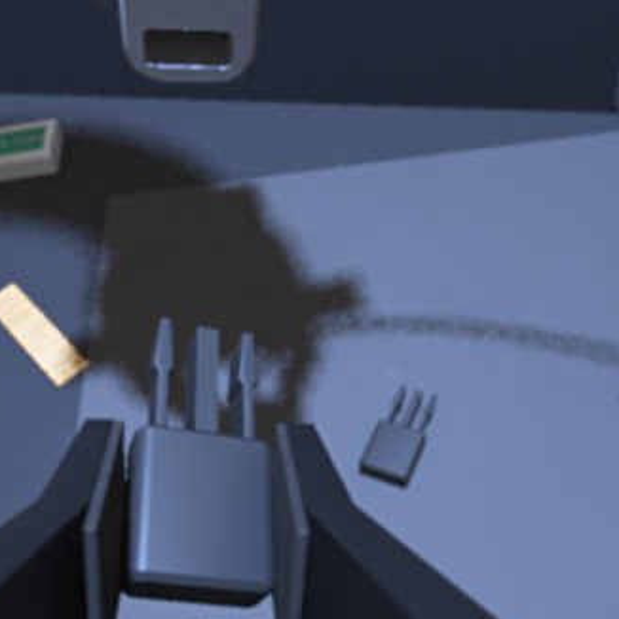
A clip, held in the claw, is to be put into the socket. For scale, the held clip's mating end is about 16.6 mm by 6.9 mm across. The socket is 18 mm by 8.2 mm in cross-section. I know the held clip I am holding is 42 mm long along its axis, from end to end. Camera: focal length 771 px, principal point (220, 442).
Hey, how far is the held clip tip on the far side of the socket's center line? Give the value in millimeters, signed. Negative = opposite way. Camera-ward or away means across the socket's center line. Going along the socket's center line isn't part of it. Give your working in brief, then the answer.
Leading end at (202, 338), socket at (187, 49)
Gap along the axis ≈ 69.3 mm
Pushed straight in, it lands at (208, 61)
Its miss has a component of 11.0 px to the far side
Scale that way ≈ 4.53 px/mm
Offset = 11.0 / 4.53 = 2.4 mm
Final answer: 2.4
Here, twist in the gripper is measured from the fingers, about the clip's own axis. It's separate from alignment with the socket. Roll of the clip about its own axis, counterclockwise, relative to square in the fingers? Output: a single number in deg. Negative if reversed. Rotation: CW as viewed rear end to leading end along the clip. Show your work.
Across its leading end, its midline runs from (156, 330) to (246, 346)
Square in the fingers, that would run from (155, 337) to (248, 339)
So it's rolled about 15° clockwise
Final answer: -15
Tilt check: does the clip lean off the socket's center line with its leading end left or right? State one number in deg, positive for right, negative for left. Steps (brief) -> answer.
Leading end at (202, 338)
30 mm back along its center line: (198, 510)
If it were straight, that would be at (198, 510)
The difference has a component of 0.0 px left
At about 7.02 px/mm, that's 0.0 / 7.02 = 0.0 mm
Its rear end leans asin(0.0 / 30) = 0° that way
Final answer: 0
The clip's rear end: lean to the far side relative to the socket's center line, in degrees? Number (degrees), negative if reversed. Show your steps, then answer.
If it were straight, the clip would be seen about 54° from end-on
It's seen about 54° from end-on
Its rear end leans 54 - 54 = 0°
Final answer: 0
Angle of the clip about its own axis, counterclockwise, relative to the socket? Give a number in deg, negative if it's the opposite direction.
-15
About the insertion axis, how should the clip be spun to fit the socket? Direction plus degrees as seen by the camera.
CCW 15°
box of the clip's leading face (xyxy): [152, 317, 253, 358]
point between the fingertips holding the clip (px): (198, 492)
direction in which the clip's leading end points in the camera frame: [0.01, -0.88, 0.48]
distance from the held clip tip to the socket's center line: 4.9 mm
